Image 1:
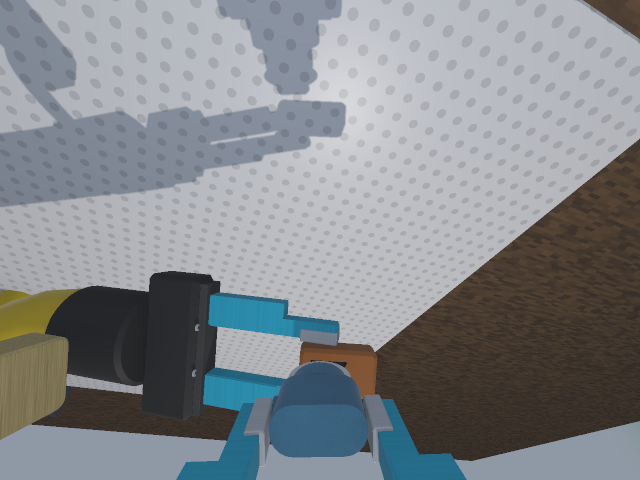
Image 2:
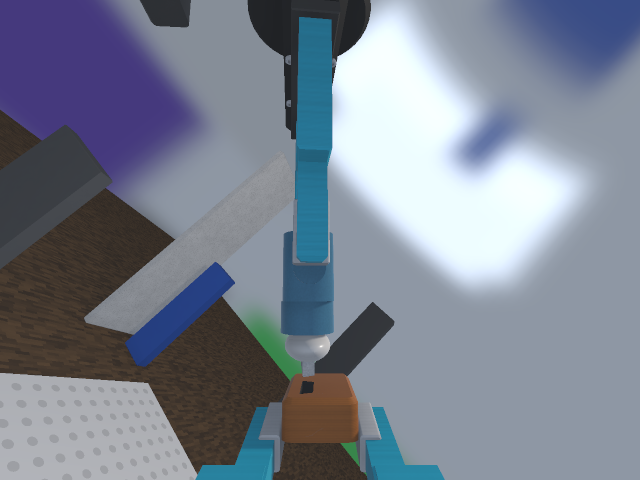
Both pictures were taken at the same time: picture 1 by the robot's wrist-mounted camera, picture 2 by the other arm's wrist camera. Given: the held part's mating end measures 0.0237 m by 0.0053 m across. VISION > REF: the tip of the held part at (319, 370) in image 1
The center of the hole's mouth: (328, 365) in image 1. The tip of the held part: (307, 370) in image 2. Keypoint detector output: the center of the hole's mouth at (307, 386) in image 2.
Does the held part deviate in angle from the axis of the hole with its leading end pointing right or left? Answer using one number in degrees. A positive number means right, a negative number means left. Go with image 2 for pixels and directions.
1

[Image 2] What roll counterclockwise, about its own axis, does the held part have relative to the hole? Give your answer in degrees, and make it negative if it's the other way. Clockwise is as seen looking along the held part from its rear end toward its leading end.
5

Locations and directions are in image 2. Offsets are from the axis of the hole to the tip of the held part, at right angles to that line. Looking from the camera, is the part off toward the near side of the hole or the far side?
Near side

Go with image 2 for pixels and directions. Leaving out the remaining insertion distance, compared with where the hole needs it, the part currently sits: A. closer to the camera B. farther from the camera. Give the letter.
A
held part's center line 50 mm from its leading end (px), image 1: (318, 416)
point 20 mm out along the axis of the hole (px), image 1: (330, 379)
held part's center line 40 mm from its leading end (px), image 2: (307, 282)
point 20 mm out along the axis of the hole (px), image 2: (307, 342)
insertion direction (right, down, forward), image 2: [0.00, 0.98, -0.21]
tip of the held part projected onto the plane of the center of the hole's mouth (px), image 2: (307, 390)
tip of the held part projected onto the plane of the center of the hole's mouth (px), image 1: (319, 365)
